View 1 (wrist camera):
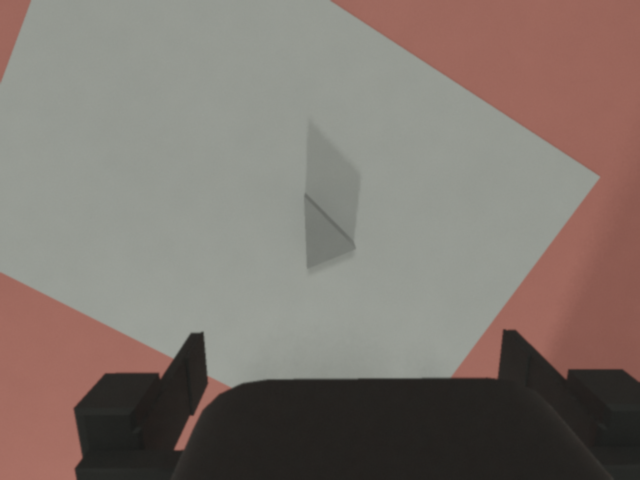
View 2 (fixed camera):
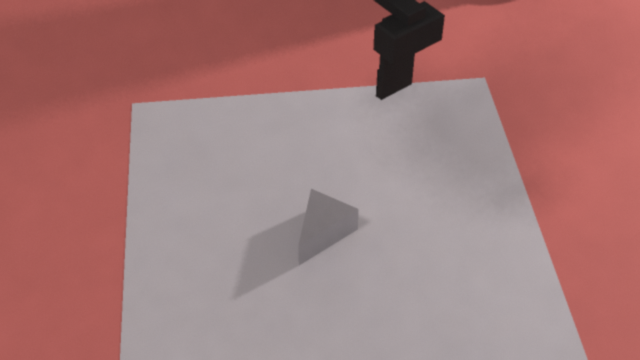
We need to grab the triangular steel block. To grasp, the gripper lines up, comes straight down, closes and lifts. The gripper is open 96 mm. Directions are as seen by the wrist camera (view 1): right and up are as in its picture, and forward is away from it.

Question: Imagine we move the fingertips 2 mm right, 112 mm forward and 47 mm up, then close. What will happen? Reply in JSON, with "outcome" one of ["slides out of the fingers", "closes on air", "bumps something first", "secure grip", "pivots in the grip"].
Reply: {"outcome": "secure grip"}

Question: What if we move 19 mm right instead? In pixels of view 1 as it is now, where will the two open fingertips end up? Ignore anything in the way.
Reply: (263, 357) and (557, 355)

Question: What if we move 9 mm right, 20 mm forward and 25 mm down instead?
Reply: (243, 410) and (499, 408)

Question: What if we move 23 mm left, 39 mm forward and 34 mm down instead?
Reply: (177, 412) and (405, 410)

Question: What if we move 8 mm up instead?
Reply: (206, 332) and (499, 330)
